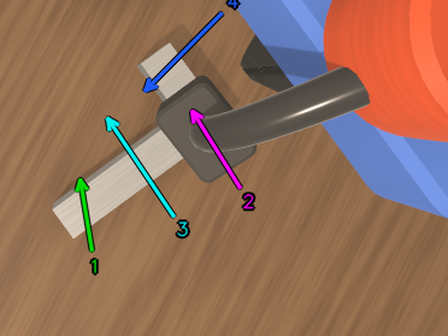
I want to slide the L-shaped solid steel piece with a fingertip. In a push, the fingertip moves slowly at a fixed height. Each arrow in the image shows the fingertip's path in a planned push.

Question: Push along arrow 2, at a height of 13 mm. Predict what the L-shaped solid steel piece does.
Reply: It slides, and turns counterclockwise by about 20° (seen from above).

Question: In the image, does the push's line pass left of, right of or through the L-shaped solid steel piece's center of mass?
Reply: Right of it

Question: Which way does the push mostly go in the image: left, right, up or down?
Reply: up
